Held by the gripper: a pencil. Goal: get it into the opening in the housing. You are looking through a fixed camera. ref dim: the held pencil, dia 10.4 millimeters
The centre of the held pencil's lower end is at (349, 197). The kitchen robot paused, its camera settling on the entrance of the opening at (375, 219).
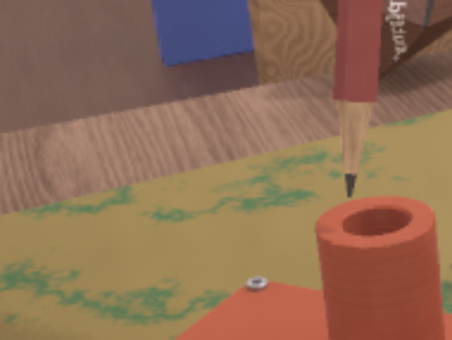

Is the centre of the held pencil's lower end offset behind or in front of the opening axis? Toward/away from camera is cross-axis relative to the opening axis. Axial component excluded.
In front
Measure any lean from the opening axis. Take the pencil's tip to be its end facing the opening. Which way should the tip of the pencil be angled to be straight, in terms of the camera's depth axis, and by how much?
Away from the camera, 15.5°
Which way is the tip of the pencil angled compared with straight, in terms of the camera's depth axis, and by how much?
Toward the camera, 15.5°
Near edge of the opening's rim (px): (376, 234)
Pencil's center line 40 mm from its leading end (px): (358, 27)
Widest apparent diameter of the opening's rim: 69 px
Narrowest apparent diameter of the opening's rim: 28 px
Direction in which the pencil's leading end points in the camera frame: [-0.06, 0.97, 0.24]
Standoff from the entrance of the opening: 7.9 mm
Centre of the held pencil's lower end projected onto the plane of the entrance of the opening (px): (352, 226)
